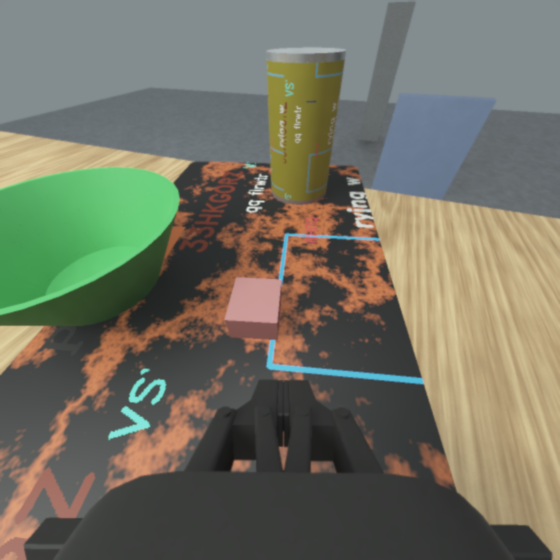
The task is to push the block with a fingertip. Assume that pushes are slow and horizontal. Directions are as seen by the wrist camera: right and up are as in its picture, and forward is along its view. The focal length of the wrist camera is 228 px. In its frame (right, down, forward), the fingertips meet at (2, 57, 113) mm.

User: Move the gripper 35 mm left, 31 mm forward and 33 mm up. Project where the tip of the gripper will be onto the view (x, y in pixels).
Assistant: (227, 316)

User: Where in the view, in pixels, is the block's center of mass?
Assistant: (256, 307)

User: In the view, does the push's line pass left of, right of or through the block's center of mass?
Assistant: Left of it

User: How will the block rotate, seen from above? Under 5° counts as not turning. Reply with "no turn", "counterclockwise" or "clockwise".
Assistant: clockwise

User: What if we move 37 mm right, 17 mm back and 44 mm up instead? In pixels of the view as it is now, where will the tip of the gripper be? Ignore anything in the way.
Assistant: (372, 310)

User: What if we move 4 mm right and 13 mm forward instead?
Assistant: (289, 382)
